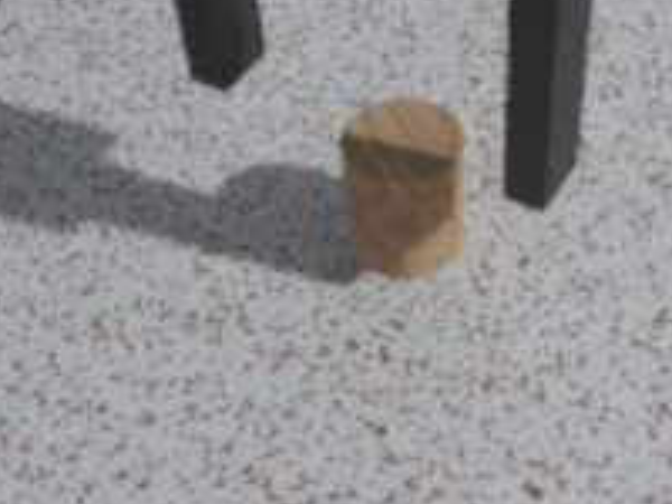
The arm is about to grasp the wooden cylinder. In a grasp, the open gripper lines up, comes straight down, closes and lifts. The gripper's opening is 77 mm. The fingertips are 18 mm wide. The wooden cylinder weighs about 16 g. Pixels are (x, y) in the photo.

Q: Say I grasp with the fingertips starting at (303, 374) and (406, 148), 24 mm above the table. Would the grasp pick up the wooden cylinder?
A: No.
